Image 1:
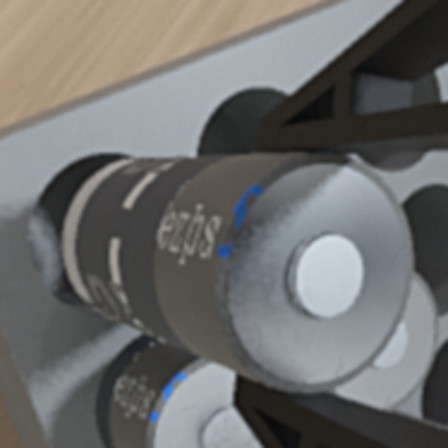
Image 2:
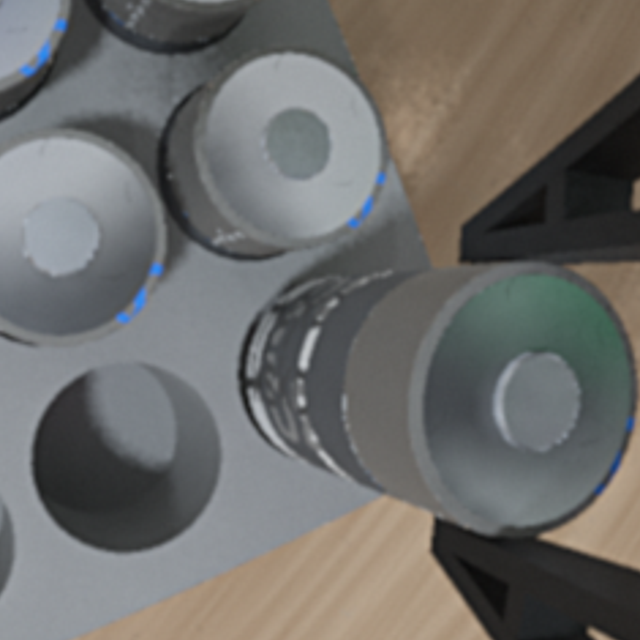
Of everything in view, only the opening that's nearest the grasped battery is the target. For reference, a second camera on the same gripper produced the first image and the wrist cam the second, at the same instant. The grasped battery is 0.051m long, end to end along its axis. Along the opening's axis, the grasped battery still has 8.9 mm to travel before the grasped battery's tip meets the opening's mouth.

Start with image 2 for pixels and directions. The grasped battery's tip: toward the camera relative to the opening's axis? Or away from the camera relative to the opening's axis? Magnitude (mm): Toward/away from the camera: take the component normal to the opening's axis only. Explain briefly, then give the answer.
Image 2: tip at (336, 372), opening at (326, 370)
Image 1: tip at (141, 240), opening at (108, 234)
Let g be the gap along the axis, d the offset away from image 2's camera, and s the offset downward in image 2
s ≈ 0.0 mm
In image 2 it looks 1.4 mm out along the axis: 0.37 g + 0.93 d = 1.4
In image 1 it looks 5.1 mm out along the axis: 0.36 g - 0.93 d - 0.03 s = 5.1
Solving: g = 8.9 mm, d = -2.0 mm
Answer: Toward, 2.0 mm
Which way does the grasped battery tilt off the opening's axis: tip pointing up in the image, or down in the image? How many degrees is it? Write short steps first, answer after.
Tip at (336, 372)
50 mm back along its center line: (533, 401)
If it were straight, that would be at (533, 401)
The difference has a component of 0.0 px down in the image
At about 10.88 px/mm, that's 0.0 / 10.88 = 0.0 mm
Its rear end leans asin(0.0 / 50) = 0° that way
Answer: 0°
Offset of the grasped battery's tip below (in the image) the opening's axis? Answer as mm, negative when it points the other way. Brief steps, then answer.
Tip at (336, 372), opening at (326, 370)
Gap along the axis ≈ 8.9 mm
Pushed straight in, it lands at (313, 368)
Its miss has a component of 0.2 px up in the image
Scale that way ≈ 6.87 px/mm
Offset = 0.2 / 6.87 = 0.0 mm
Answer: 0.0
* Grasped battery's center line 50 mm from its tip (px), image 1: (323, 274)
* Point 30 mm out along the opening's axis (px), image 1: (188, 250)
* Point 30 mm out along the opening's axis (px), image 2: (416, 384)
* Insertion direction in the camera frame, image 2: [-0.18, 0.06, 0.98]
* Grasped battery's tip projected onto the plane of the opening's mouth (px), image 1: (120, 236)
